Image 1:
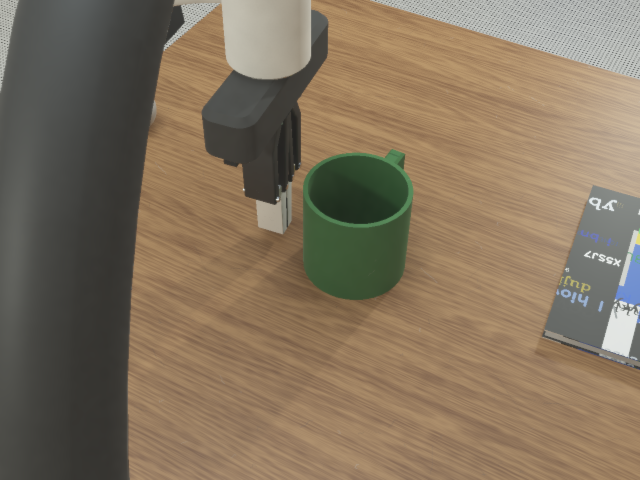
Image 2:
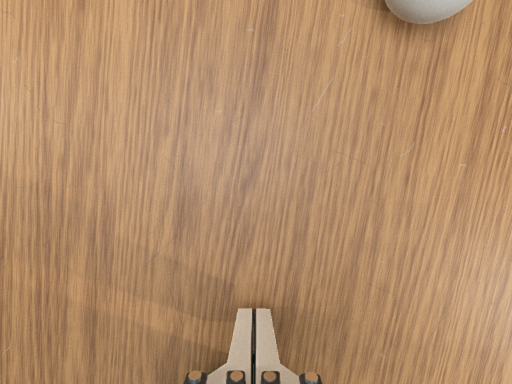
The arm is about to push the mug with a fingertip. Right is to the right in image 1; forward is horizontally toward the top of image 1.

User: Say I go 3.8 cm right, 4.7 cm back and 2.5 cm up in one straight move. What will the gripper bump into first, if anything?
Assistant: The mug
